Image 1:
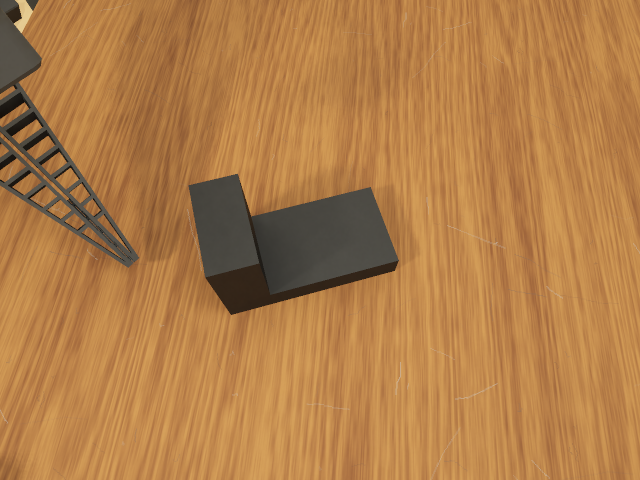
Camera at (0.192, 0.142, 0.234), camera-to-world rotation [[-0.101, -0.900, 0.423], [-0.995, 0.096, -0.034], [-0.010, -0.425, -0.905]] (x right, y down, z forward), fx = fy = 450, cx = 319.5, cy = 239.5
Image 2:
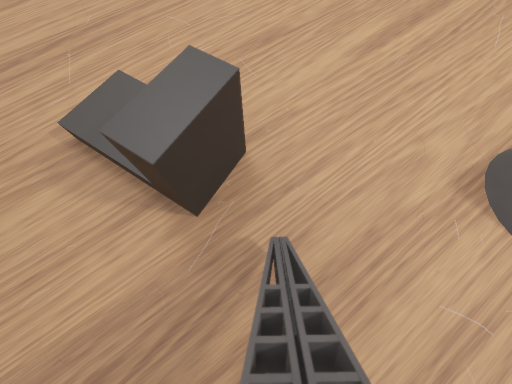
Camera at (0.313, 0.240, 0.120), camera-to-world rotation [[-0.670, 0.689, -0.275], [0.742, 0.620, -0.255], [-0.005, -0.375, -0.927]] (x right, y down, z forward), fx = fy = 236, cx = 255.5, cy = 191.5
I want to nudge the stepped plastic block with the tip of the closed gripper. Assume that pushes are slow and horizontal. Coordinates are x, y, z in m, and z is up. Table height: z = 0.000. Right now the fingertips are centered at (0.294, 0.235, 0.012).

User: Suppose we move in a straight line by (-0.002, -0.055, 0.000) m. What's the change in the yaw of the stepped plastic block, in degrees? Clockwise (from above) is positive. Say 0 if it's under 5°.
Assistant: 0

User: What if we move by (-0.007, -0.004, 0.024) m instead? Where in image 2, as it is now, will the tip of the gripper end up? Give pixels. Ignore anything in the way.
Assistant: (286, 212)

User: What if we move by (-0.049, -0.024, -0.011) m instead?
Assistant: (299, 155)

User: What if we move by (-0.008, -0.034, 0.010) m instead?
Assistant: (236, 178)
